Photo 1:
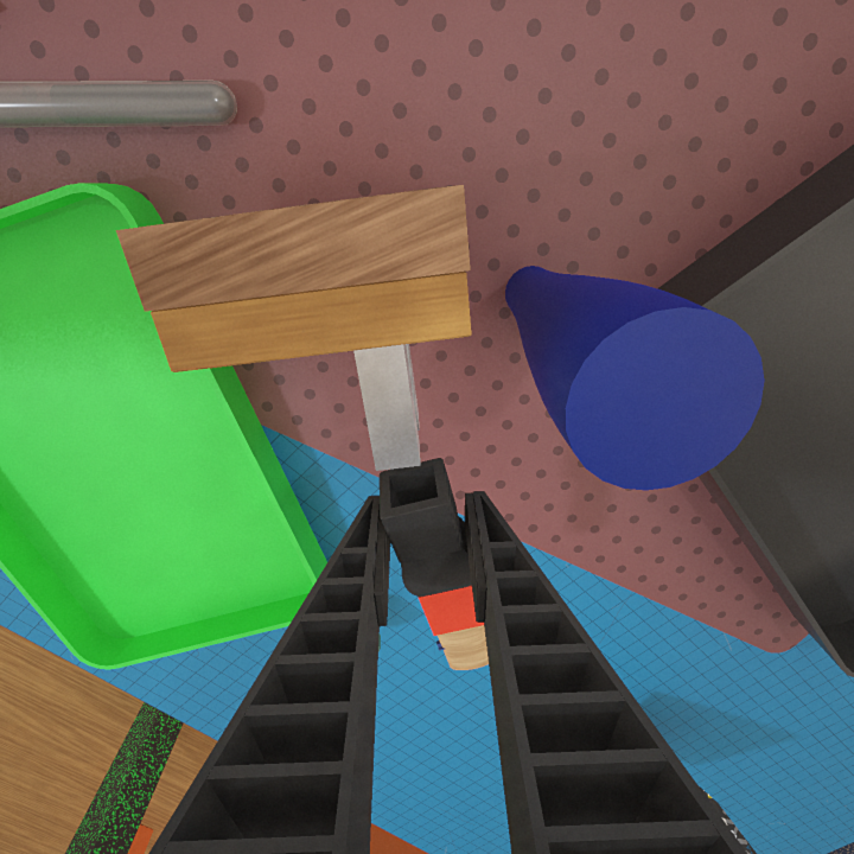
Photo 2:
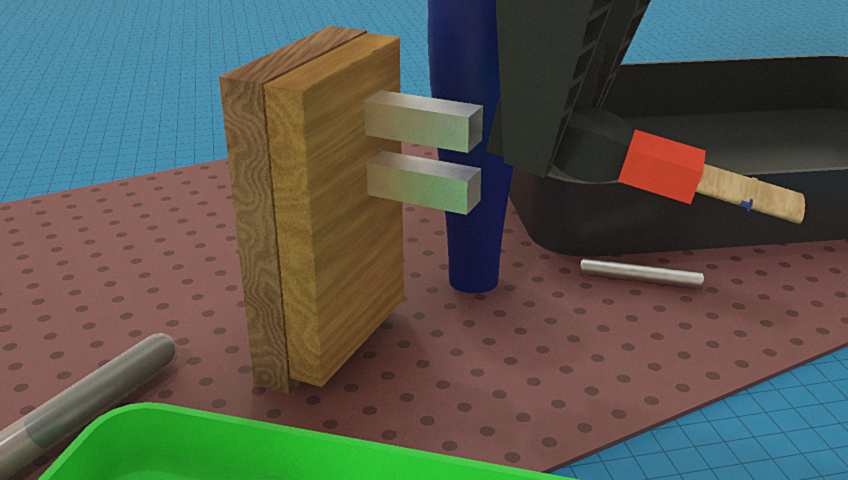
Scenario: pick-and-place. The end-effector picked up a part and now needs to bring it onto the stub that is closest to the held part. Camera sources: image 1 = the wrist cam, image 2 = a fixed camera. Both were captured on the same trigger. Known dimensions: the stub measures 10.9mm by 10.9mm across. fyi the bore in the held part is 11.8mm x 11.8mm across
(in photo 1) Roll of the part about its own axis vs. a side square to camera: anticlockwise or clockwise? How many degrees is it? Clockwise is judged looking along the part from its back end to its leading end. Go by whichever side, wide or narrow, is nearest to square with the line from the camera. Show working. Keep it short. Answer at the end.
Across its leading end, its midline runs from (379, 494) to (446, 478)
Square to the camera, that would run from (379, 497) to (445, 474)
So it's rolled about 9° anticlockwise
Final answer: Anticlockwise, 9°
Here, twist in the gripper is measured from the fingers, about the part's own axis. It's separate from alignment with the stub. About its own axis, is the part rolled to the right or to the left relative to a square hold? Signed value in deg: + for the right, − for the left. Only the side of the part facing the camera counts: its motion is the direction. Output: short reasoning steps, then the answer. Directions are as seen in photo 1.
Across its leading end, its midline runs from (379, 494) to (446, 478)
Square in the fingers, that would run from (379, 492) to (446, 479)
So it's rolled about 4° to the right
Final answer: +4
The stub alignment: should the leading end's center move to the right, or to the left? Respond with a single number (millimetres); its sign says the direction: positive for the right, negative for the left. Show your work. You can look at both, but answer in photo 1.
Leading end at (412, 486), stub at (398, 457)
Gap along the axis ≈ 6.3 mm
Pushed straight on, it lands at (409, 464)
Its miss has a component of 9.6 px to the right
Scale that way ≈ 4.01 px/mm
Offset = 9.6 / 4.01 = 2.4 mm
Final answer: -2.4
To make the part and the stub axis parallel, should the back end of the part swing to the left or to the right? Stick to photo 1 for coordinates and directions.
Left
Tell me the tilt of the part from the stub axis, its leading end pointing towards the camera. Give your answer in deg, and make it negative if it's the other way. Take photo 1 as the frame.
+11
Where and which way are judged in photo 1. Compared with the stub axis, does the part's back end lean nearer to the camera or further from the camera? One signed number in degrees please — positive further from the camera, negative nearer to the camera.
+11
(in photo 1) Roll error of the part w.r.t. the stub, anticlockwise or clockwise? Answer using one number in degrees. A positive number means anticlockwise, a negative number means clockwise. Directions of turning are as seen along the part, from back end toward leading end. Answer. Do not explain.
-2
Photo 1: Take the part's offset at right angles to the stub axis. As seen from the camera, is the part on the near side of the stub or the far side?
near
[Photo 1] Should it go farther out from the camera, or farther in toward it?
Farther out from the camera, 4.4 mm.
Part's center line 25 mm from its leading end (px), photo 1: (434, 549)
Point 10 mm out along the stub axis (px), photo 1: (404, 491)
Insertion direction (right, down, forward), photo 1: [-0.12, -0.90, -0.43]
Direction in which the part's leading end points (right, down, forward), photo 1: [-0.23, -0.77, -0.59]
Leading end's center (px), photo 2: (499, 115)
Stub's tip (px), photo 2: (475, 129)
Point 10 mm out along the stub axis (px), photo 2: (507, 134)
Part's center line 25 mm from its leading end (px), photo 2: (581, 141)
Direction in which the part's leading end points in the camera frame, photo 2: [-0.93, -0.32, 0.18]
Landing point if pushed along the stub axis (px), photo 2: (479, 112)
